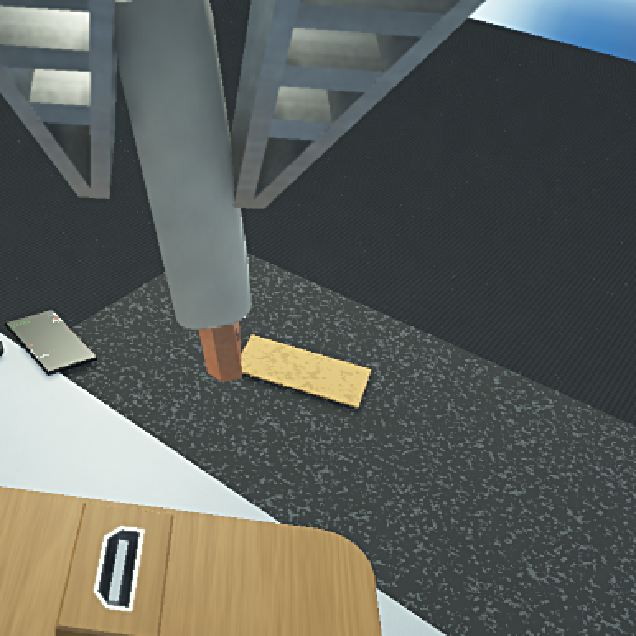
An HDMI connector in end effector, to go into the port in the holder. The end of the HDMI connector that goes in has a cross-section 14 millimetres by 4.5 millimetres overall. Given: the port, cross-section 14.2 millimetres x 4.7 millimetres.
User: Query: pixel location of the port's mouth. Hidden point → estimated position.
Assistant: (118, 566)
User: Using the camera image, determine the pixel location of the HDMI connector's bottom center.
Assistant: (224, 349)
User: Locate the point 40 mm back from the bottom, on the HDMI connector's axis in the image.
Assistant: (164, 28)
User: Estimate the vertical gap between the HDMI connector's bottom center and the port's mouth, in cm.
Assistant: 2.8 cm
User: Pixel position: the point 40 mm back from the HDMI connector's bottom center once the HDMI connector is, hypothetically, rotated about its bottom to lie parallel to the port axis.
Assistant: (282, 17)
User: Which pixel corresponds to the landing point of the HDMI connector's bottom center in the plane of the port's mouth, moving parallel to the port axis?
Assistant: (198, 492)
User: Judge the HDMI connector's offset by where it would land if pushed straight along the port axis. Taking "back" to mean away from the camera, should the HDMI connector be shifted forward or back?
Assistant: forward
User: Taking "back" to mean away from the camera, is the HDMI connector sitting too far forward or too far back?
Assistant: too far back
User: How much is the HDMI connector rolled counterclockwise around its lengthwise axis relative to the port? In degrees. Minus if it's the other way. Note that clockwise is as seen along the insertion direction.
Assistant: 4
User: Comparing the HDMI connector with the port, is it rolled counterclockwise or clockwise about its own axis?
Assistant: Counterclockwise
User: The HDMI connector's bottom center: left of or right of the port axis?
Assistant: Right
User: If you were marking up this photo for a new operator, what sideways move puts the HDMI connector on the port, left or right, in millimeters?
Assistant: Left, 11 mm
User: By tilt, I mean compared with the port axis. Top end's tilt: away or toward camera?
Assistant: toward
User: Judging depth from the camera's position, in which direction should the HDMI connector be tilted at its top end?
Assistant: Away from the camera's position
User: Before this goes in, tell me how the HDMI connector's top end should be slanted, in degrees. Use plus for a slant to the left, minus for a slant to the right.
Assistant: -17°
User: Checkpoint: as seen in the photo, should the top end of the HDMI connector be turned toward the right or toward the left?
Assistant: right
